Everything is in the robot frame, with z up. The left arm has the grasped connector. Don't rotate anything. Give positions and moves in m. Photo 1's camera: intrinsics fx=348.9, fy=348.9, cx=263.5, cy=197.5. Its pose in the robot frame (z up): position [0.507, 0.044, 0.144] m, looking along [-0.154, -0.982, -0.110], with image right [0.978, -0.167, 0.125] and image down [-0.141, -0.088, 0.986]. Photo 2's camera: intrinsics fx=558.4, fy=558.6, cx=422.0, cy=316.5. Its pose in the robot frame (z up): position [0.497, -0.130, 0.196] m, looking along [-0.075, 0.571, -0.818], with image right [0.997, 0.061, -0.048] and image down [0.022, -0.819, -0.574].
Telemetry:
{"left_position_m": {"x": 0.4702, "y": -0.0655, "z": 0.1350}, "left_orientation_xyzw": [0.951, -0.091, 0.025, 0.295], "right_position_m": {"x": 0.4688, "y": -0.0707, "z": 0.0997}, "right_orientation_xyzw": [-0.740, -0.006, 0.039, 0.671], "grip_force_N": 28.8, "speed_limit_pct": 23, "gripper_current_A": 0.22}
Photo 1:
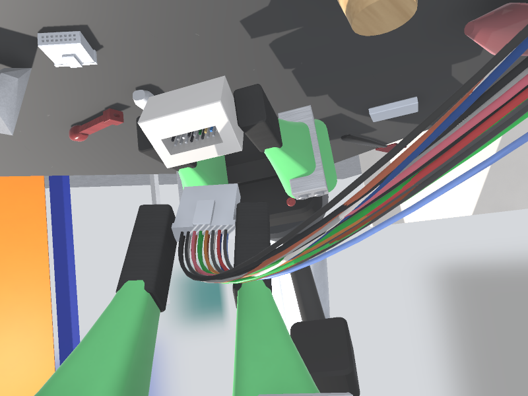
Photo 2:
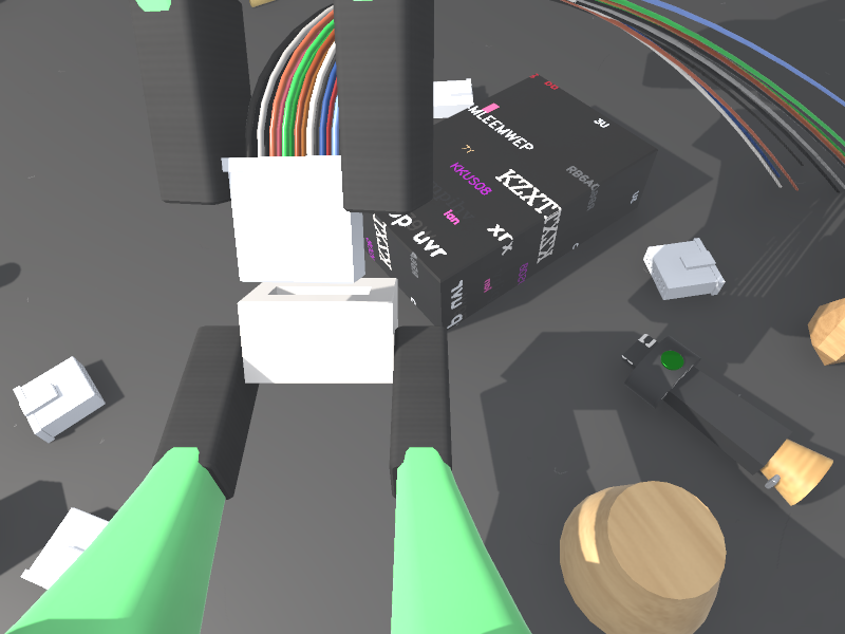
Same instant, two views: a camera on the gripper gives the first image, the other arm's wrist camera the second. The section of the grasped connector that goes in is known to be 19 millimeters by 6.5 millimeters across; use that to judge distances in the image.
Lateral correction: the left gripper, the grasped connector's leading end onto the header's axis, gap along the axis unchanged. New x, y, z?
{"x": 0.4682, "y": -0.0514, "z": 0.1238}
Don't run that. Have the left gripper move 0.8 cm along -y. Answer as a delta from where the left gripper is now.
{"x": 0.0000, "y": -0.0080, "z": 0.0000}
